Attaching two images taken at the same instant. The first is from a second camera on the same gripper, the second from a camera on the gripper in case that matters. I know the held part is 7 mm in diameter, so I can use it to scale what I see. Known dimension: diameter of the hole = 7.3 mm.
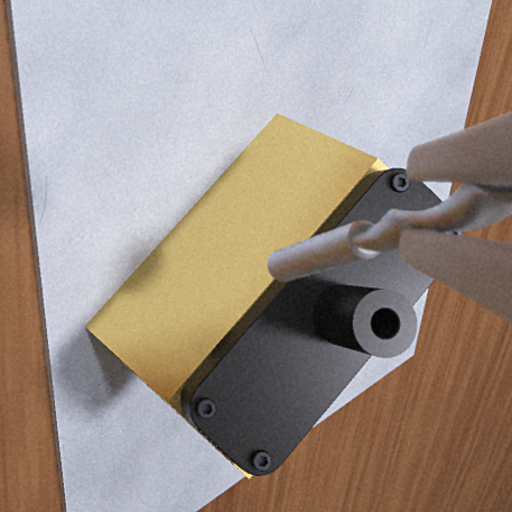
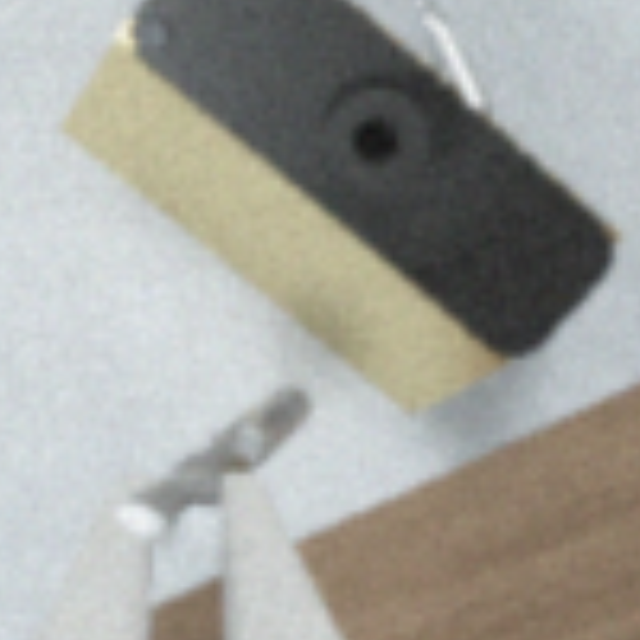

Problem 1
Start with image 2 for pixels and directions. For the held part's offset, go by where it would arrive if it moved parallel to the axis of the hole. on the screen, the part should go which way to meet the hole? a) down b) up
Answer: b

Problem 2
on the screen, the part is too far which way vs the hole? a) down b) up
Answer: a

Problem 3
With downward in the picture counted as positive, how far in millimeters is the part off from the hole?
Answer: +37.3 mm

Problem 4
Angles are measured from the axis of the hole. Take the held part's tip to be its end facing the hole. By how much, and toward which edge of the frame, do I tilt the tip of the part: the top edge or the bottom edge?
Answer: 7° toward the top edge

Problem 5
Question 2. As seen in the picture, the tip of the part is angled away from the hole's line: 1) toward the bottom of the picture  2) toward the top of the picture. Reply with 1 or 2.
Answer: 1

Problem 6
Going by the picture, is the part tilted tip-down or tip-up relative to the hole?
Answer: tip-down

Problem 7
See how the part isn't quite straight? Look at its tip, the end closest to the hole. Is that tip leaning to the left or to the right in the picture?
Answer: Right

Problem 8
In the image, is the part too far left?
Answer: Yes

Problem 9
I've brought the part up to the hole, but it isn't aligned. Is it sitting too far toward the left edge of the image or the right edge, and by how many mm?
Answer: The left edge, 12.3 mm

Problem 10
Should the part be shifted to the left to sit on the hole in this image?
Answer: No
